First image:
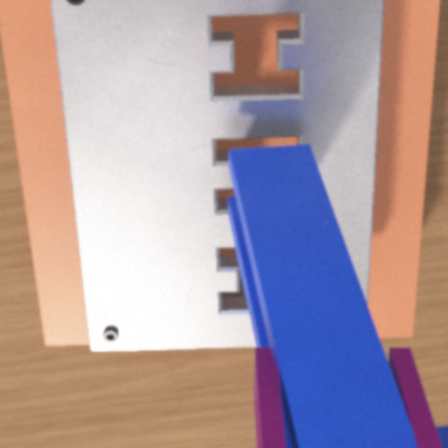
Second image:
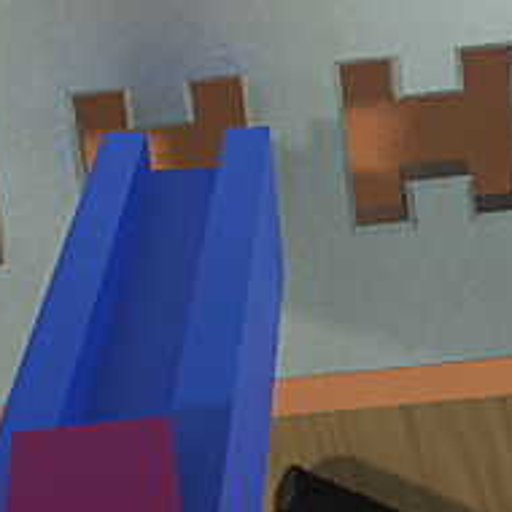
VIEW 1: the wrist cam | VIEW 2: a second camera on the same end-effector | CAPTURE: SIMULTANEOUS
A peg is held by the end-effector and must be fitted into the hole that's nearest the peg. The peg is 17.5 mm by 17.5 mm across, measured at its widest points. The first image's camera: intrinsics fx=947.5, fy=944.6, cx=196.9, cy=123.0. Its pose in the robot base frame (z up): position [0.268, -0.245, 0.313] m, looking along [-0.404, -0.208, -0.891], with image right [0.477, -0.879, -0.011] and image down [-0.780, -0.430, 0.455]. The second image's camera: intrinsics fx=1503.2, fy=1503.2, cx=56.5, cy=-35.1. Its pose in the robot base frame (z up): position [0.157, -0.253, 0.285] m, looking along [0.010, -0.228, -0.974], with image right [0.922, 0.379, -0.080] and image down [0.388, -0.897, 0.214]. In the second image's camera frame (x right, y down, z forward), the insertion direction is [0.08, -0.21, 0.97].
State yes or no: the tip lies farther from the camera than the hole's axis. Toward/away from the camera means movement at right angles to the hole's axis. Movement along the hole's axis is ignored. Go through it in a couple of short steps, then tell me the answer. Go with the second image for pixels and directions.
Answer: The second image: tip at [194, 204], hole at [167, 170]
The first image: tip at [267, 179], hole at [257, 176]
Let g be the gap along the axis, d the offset away from the second image's camera, and s the offset to the right in the second image
s ≈ 2.9 mm
In the second image it looks 3.5 mm out along the axis: 0.34 g + 0.94 d - 0.02 s = 3.5
In the first image it looks 0.8 mm out along the axis: 0.51 g + 0.17 d - 0.85 s = 0.8
Solving: g = 5.8 mm, d = 1.7 mm
=> Yes
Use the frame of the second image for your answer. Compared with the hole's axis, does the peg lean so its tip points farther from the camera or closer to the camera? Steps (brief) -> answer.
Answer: If it were straight, the peg would be seen about 21° from end-on
It's seen about 29° from end-on
Its rear end leans 29 - 21 = 8° farther from the camera, so its tip points closer to the camera
=> Closer
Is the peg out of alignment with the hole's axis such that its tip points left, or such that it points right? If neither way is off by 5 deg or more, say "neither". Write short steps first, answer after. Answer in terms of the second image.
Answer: Tip at [194, 204]
30 mm back along its center line: [158, 370]
If it were straight, that would be at [197, 331]
The difference has a component of 39.0 px left
At about 11.5 px/mm, that's 39.0 / 11.5 = 3.4 mm
Its rear end leans asin(3.4 / 30) = 7° that way, so its tip points right
=> Right
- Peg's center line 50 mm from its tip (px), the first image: [316, 351]
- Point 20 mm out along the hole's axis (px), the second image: [165, 241]
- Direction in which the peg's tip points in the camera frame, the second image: [0.19, -0.34, 0.92]
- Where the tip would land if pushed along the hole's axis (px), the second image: [194, 184]
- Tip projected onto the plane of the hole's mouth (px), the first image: [266, 165]
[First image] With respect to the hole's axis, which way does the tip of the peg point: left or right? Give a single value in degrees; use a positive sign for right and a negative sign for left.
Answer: -6
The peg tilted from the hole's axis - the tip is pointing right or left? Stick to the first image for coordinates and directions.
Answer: Left
